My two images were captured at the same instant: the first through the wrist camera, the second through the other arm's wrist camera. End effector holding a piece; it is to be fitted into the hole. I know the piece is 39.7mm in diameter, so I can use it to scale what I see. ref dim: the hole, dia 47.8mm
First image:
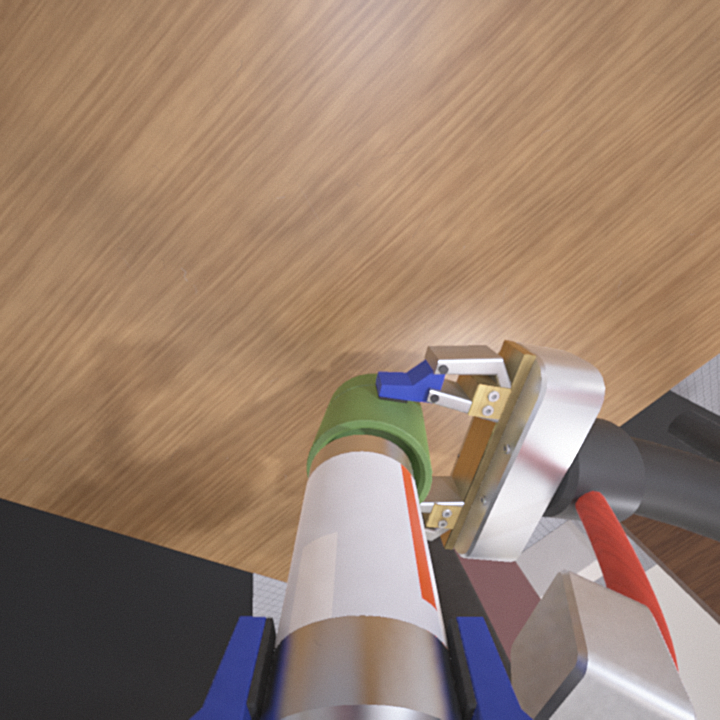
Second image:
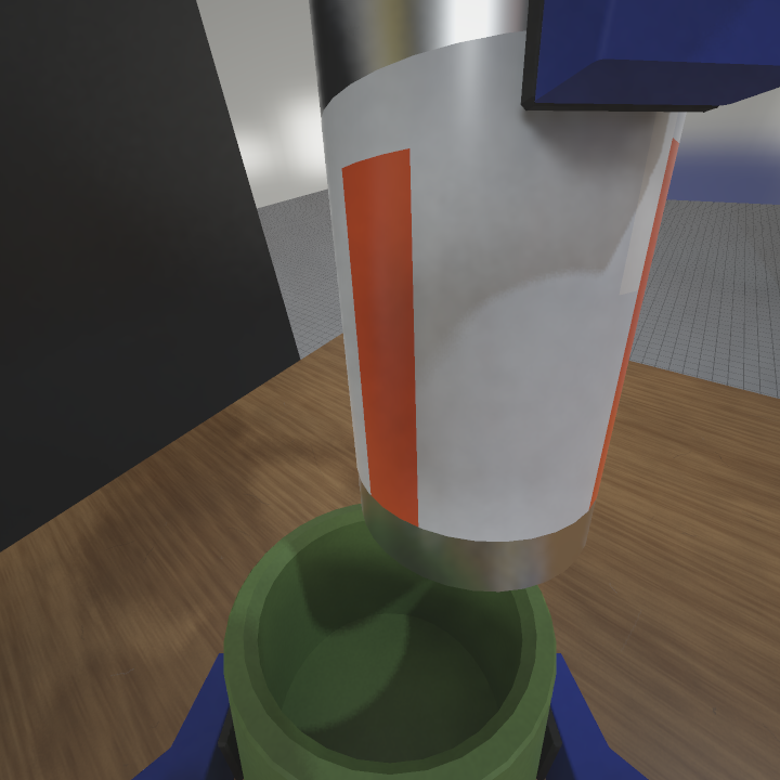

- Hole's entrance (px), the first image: (368, 475)
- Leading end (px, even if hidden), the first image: (361, 472)
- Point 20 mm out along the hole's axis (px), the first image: (364, 509)
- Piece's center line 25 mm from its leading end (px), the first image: (361, 529)
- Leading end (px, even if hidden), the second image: (467, 501)
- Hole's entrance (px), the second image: (389, 590)
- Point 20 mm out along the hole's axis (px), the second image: (389, 499)
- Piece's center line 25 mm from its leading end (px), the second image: (473, 378)
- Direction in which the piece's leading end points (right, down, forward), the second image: [0.05, 0.92, 0.39]
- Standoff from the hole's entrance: 16.4 mm
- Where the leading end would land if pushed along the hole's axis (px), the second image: (462, 571)
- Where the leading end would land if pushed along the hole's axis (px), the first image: (364, 447)
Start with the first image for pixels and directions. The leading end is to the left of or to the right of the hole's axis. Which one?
Left
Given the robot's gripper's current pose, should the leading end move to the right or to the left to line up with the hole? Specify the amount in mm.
Right, 3.1 mm
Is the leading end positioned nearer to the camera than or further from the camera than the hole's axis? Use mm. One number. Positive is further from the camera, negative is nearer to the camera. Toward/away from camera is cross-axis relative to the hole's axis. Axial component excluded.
-15.0
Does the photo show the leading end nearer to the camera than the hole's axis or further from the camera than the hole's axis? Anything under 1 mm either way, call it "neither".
Nearer
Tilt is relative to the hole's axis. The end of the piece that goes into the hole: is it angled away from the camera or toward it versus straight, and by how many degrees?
Toward the camera, 3°
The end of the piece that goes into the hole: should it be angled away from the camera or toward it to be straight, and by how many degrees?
Away from the camera, 3°
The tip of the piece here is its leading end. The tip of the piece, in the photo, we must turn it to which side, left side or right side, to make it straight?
right
